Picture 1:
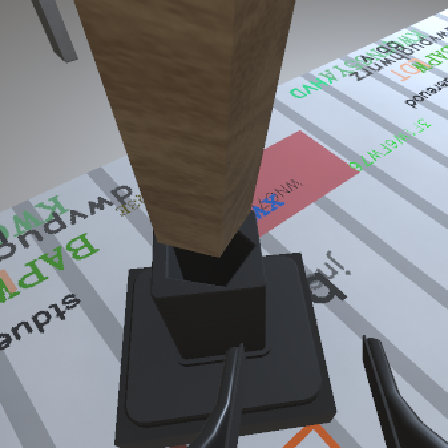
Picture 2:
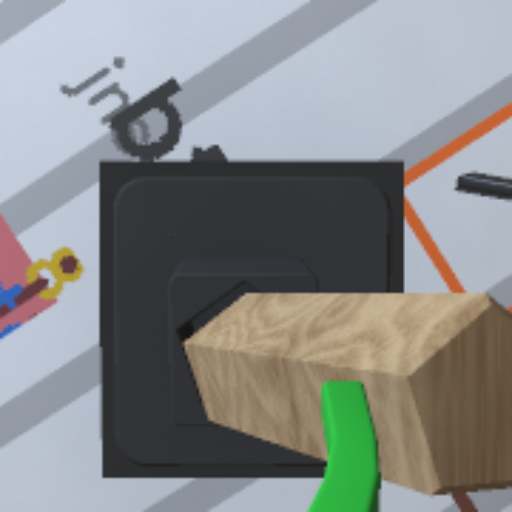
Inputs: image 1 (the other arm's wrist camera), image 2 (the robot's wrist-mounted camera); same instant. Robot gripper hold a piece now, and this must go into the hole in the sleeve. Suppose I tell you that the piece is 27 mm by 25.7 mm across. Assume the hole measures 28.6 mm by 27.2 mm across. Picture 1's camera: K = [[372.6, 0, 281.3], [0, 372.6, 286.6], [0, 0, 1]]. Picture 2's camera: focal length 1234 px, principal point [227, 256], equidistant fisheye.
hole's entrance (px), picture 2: [244, 351]

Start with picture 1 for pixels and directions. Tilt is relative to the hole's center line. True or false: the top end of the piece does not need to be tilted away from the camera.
False

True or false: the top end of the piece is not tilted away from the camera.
True
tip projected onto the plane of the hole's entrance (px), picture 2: [244, 350]

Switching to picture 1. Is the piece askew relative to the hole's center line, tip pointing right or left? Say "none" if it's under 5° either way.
none

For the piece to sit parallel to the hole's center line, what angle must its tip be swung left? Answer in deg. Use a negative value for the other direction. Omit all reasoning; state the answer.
-4
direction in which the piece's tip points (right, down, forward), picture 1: [-0.18, 0.28, 0.94]
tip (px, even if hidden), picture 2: [245, 362]
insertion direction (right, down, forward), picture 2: [0.00, -0.07, 1.00]
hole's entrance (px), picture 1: [207, 249]
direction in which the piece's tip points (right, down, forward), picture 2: [-0.29, 0.03, 0.96]
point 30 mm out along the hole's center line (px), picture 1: [191, 175]
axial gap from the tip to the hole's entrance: 15.9 mm
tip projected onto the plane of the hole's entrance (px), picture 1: [207, 249]
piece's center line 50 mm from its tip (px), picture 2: [337, 378]
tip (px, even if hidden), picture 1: [199, 214]

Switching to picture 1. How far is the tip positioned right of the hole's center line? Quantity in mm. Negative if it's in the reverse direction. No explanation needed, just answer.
+0.1

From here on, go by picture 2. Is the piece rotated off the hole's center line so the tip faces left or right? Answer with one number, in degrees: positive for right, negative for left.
-17

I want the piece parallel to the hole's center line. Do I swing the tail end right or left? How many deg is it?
left, 17°
